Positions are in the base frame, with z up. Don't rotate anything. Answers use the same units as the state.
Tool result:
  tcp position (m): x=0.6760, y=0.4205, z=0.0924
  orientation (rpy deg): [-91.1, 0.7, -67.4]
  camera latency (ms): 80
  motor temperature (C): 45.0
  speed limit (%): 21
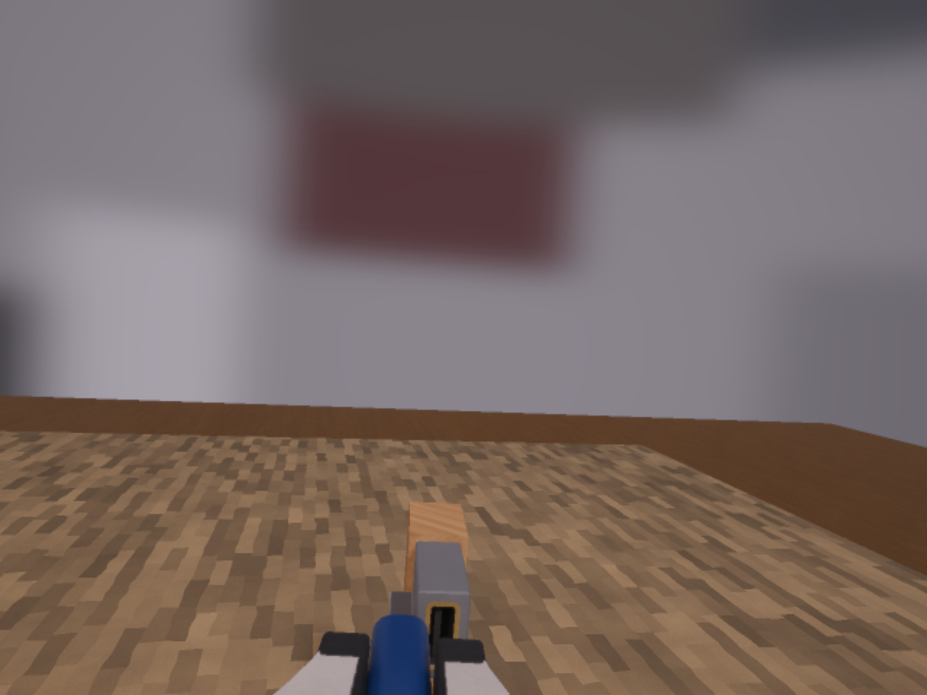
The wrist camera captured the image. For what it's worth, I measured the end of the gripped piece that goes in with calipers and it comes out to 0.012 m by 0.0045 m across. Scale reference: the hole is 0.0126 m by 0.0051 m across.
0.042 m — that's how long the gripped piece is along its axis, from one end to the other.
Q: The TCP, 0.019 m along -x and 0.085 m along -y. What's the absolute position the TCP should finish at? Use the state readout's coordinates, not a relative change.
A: x=0.6570, y=0.3355, z=0.0924
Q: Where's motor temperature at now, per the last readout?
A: 45.0 C
